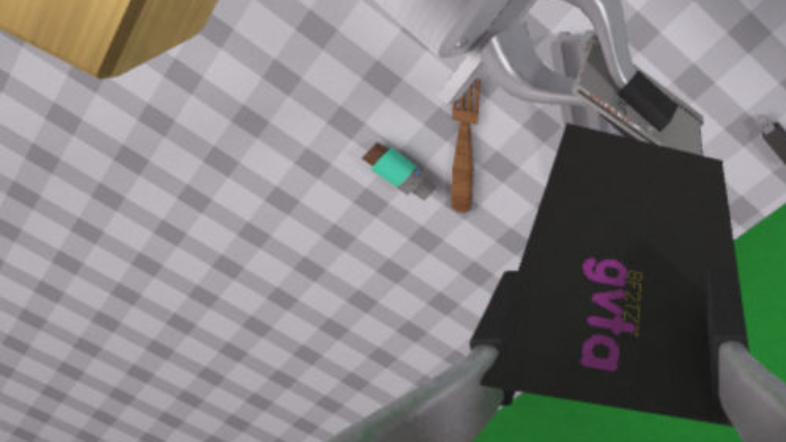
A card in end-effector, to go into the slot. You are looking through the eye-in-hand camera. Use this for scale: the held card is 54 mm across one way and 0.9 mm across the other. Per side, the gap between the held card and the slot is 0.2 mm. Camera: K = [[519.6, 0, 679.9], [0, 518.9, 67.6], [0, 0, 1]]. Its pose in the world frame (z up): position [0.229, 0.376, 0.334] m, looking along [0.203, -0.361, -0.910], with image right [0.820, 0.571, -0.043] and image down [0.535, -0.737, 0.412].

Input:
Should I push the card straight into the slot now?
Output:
Not yet. Turn the card 24 deg clockwise, as seen from its back end. Move the card 2 mm left and 2 mm away from the camera. Then slide it straight in.
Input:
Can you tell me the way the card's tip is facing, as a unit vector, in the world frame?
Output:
[-0.07, 0.01, -1.00]
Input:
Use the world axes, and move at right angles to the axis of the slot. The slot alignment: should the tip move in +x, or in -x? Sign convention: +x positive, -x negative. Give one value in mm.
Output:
-1
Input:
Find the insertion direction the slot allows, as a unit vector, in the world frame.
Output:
[-0.06, -0.01, -1.00]
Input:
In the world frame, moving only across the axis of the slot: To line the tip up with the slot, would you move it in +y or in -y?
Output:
-y
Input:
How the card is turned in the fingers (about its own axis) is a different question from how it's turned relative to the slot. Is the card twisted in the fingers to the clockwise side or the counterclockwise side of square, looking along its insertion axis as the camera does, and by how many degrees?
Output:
the clockwise side, 18 degrees
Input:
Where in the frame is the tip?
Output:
(646, 142)
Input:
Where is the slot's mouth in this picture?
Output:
(641, 135)
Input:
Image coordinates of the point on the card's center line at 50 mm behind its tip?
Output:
(637, 258)
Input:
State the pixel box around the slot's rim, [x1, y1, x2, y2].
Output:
[579, 91, 698, 175]
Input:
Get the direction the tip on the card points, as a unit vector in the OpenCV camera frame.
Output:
[-0.01, -0.45, 0.89]
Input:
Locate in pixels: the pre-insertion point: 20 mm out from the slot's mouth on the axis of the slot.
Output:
(637, 170)
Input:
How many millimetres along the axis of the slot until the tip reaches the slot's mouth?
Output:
8 mm
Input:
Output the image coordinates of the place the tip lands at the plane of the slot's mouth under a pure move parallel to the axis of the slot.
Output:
(647, 130)
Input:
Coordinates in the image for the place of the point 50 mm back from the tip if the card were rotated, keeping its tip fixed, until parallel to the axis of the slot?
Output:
(636, 255)
